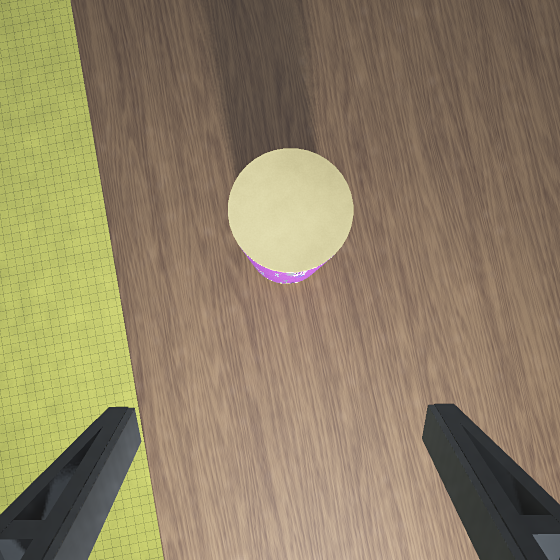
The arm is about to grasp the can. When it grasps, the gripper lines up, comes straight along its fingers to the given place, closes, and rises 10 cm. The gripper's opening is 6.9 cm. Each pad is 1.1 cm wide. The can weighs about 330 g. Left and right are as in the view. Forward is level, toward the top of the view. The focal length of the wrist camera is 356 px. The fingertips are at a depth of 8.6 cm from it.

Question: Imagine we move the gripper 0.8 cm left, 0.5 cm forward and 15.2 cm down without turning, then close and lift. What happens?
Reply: The fingers miss it, and close on air.

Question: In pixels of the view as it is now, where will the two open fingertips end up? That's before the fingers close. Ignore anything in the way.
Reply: (216, 338) and (319, 337)

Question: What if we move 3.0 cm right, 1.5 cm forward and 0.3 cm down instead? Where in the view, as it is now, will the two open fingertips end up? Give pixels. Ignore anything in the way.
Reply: (265, 360) and (539, 358)

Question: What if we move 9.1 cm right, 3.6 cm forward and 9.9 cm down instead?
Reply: (389, 288) and (520, 287)
